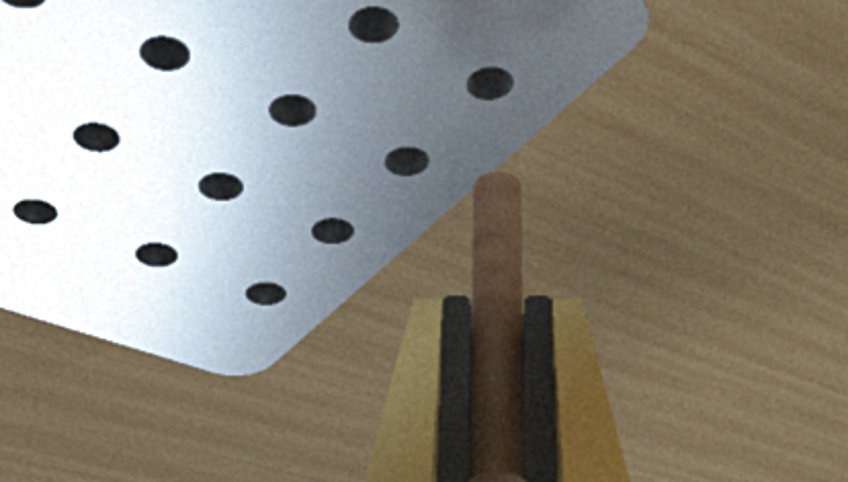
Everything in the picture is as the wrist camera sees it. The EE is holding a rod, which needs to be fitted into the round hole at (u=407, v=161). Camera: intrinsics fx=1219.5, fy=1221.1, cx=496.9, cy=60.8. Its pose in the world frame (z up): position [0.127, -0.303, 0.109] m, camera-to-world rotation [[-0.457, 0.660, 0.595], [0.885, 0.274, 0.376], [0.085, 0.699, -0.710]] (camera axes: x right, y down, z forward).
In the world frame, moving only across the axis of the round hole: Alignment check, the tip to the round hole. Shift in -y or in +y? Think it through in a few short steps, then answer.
Move right ≈ -8.1 mm, along [-0.48, 0.88, 0.00]
Move away from the camera ≈ 6.8 mm, along [0.88, 0.48, 0.00]
y: -8.1 × 0.88 + 6.8 × 0.48 = -3.9 mm
So: -y
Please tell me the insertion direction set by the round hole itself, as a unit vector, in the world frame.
[0.00, 0.00, -1.00]
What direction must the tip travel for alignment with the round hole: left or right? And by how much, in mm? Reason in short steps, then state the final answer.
Tip at (497, 186), round hole at (407, 161)
Gap along the axis ≈ 9.6 mm
Pushed straight in, it lands at (488, 106)
Its miss has a component of 85.5 px right
Scale that way ≈ 10.58 px/mm
Offset = 85.5 / 10.58 = 8.1 mm
So: 8.1 mm left
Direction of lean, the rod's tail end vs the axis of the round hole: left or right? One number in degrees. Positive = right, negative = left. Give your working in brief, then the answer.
Tip at (497, 186)
20 mm back along its center line: (497, 399)
If it were straight, that would be at (520, 390)
The difference has a component of 22.8 px left
At about 13.16 px/mm, that's 22.8 / 13.16 = 1.7 mm
Its tail end leans asin(1.7 / 20) = 5° that way, so its tip points right
So: -5
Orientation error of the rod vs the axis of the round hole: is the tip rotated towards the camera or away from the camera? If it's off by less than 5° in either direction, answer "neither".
neither
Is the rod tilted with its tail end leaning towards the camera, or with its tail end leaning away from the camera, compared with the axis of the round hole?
away
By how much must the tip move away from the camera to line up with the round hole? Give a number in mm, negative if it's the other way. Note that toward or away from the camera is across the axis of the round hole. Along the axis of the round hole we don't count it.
6.8
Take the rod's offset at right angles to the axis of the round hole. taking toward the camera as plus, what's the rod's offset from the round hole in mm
+6.8 mm
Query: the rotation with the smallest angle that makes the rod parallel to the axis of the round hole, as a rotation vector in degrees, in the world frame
[-3, -5, 0]
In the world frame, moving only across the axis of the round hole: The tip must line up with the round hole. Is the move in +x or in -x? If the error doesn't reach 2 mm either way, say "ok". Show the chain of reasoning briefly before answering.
Move right ≈ -8.1 mm, along [-0.48, 0.88, 0.00]
Move away from the camera ≈ 6.8 mm, along [0.88, 0.48, 0.00]
x: -8.1 × -0.48 + 6.8 × 0.88 = 9.9 mm
So: +x
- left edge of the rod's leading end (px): (473, 186)
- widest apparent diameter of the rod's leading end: 48 px
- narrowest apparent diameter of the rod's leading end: 28 px
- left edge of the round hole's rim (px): (384, 163)
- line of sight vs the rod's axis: 54°
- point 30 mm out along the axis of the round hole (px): (419, 449)
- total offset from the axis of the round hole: 10.6 mm
